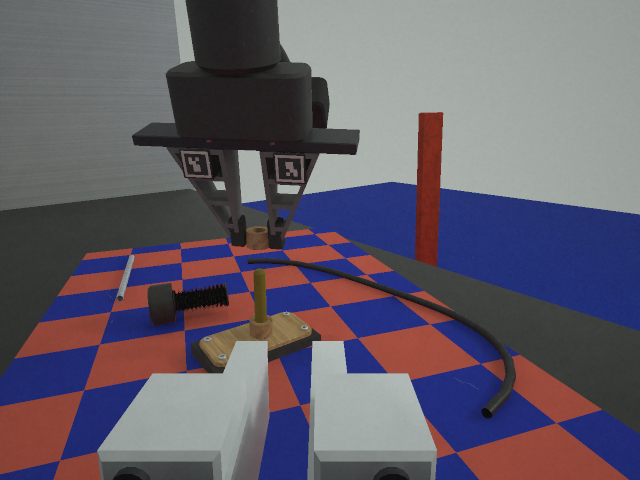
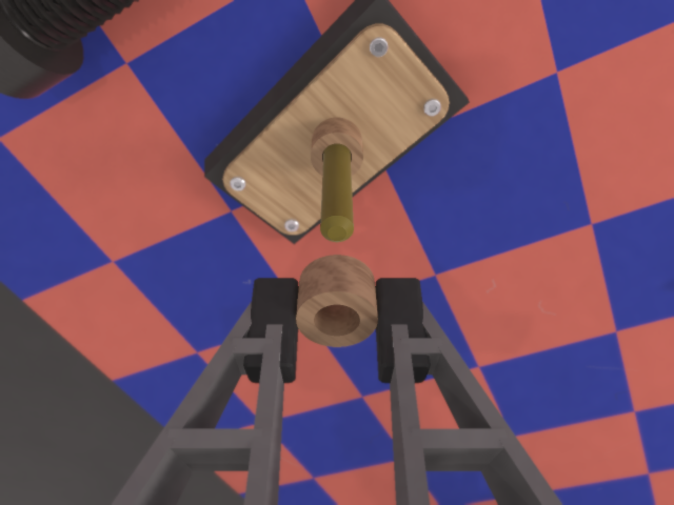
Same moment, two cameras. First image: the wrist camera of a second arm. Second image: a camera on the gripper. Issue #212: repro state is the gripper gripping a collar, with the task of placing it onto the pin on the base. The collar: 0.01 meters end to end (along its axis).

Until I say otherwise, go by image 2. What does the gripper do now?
It's lined up and straight, so push it straight on.
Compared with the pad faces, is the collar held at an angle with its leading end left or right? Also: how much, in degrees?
0.0°
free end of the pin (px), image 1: [259, 269]
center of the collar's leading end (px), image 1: [258, 245]
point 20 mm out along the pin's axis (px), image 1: [258, 240]
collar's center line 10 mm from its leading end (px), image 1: [258, 230]
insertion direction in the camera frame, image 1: [-0.02, 0.94, 0.34]
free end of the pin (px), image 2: [337, 233]
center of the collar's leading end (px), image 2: [337, 282]
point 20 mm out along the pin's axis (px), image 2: [337, 295]
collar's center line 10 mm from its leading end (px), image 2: [337, 319]
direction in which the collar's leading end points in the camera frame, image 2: [0.00, -0.64, 0.77]
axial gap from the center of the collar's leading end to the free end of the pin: 16.4 mm
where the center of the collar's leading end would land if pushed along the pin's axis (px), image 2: [337, 233]
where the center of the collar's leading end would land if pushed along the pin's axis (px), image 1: [259, 269]
